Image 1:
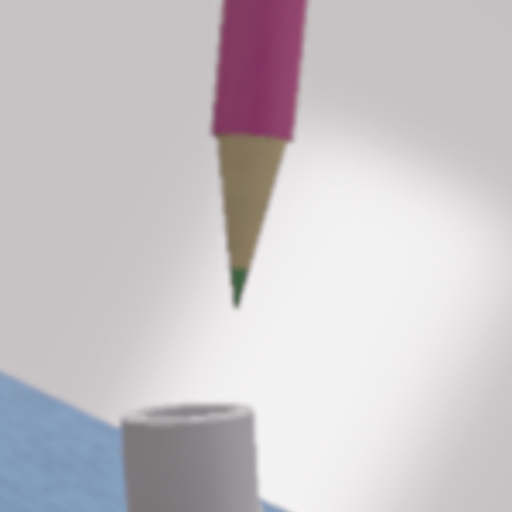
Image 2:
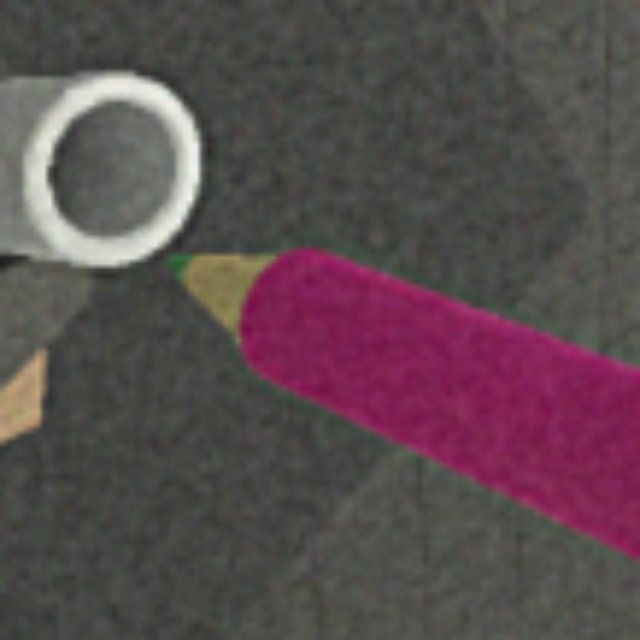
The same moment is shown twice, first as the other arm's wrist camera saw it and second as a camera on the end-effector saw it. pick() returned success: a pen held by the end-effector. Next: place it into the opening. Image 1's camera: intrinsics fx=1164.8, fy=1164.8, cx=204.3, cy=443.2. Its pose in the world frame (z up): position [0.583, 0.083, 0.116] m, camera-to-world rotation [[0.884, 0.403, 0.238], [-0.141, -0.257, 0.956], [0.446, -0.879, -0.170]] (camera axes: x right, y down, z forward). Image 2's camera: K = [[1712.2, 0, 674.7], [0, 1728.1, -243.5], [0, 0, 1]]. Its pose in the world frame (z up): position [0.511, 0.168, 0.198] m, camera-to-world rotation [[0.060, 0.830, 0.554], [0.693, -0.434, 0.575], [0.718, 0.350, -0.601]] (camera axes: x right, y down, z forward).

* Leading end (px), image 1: [235, 309]
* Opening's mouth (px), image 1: [187, 409]
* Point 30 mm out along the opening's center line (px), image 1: [168, 115]
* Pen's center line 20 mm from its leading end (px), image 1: [255, 106]
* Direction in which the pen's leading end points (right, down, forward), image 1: [-0.09, 0.98, 0.17]
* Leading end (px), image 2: [170, 261]
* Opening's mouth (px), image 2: [116, 169]
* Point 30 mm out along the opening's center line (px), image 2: [314, 181]
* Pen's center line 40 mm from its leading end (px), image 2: [519, 410]
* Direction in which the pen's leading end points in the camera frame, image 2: [-0.70, 0.00, 0.72]
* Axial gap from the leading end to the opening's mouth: 10.3 mm
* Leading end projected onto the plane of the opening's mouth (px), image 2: [110, 252]
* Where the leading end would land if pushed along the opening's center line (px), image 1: [241, 409]
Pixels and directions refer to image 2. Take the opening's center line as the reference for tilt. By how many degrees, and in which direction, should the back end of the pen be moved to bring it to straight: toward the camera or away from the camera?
4.1°, toward the camera
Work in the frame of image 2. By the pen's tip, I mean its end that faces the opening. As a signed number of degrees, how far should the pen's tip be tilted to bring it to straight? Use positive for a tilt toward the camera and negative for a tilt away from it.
-4.1°
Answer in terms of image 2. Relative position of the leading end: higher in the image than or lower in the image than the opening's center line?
Lower
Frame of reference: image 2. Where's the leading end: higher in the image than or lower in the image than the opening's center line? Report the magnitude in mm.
Lower, 6.1 mm
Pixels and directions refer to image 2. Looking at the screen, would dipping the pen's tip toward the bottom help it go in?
Yes
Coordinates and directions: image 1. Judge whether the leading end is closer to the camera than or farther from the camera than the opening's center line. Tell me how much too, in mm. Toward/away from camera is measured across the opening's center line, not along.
Closer, 2.7 mm
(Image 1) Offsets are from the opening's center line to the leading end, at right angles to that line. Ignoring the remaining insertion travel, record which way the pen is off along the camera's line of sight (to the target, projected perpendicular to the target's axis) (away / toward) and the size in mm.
Toward, 2.7 mm
